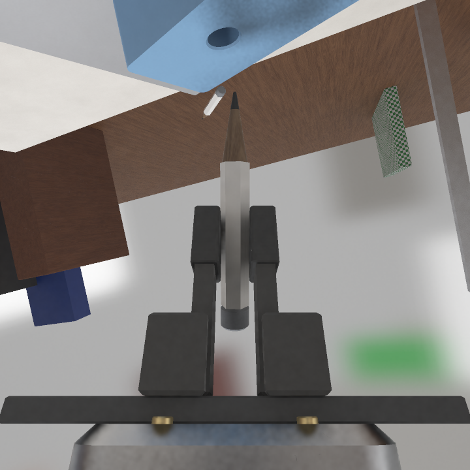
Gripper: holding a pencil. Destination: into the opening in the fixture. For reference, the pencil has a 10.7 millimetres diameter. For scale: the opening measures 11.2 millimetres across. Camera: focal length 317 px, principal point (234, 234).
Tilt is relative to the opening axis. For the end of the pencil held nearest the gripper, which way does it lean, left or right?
left
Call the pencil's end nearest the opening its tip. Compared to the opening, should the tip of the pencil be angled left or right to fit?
Left.
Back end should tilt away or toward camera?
toward
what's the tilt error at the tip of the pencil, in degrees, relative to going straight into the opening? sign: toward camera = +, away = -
+5°
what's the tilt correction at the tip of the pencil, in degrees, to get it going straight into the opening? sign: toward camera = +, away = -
-5°
